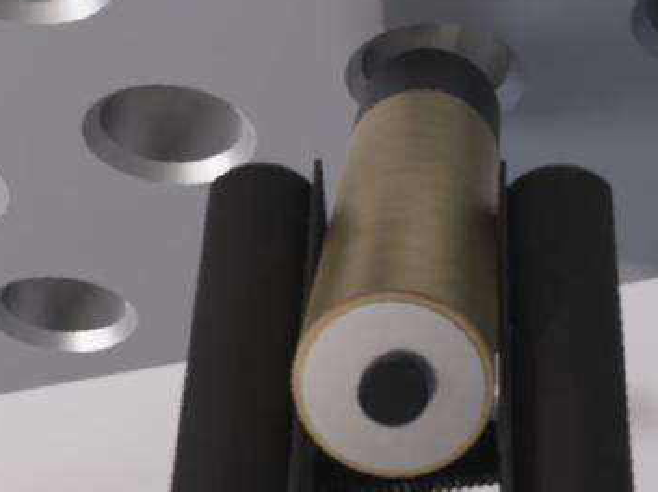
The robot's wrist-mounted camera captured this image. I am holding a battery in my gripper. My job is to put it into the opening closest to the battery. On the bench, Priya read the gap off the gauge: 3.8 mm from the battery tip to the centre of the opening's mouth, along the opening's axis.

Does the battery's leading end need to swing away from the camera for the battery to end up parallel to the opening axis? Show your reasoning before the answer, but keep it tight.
If it were straight, the battery would be seen about 55° from end-on
It's seen about 22° from end-on
Its rear end leans 55 - 22 = 33° towards the camera, so its leading end points away from the camera
Answer: no

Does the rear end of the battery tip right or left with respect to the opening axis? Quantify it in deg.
2 deg left

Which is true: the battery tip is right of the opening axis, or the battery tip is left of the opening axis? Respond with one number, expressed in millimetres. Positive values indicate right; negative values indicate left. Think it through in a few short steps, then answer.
Leading end at (429, 114), opening at (435, 79)
Gap along the axis ≈ 3.8 mm
Pushed straight in, it lands at (430, 83)
Its miss has a component of 5.1 px left
Scale that way ≈ 9.8 px/mm
Offset = 5.1 / 9.8 = 0.5 mm
Answer: -0.5
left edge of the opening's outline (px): (360, 77)
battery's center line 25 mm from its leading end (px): (414, 226)
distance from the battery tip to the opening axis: 0.9 mm
